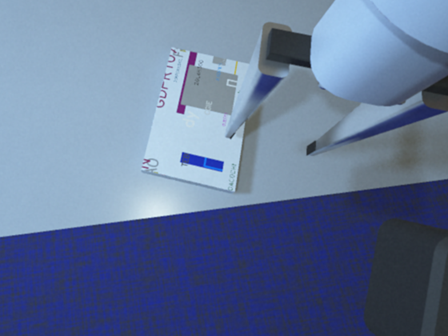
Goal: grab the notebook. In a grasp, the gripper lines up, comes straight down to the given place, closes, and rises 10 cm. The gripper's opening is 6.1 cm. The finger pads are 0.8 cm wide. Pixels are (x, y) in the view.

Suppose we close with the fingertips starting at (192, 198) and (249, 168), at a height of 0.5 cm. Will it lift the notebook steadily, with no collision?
No
